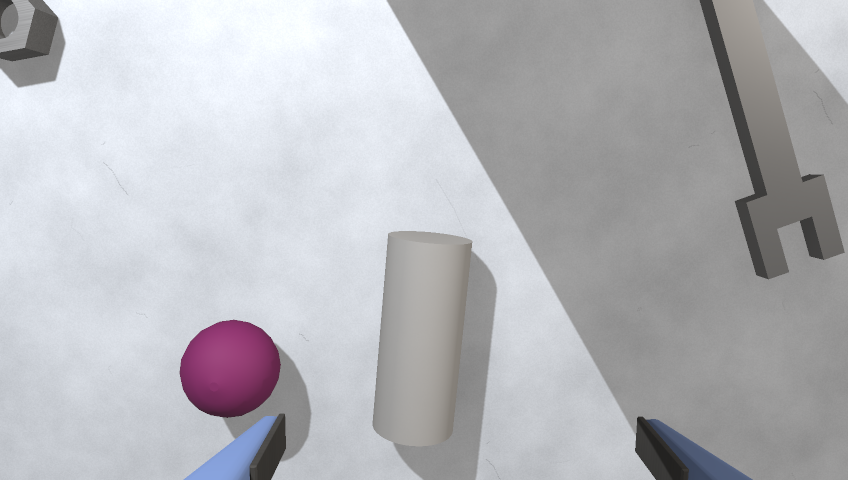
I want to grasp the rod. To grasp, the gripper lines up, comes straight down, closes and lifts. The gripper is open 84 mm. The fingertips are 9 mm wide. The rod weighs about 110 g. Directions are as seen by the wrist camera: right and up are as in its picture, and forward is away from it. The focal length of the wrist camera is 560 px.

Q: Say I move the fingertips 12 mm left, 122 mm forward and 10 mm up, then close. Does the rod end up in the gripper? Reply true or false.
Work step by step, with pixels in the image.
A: Open fingertips: [325, 318] and [508, 320]
Their height above the table: 37 mm
Way in: clear.
The fingers overlap it by 4 mm from their tips.
They meet a corner or a slope.
That's too steep for friction to hold.
Answer: false
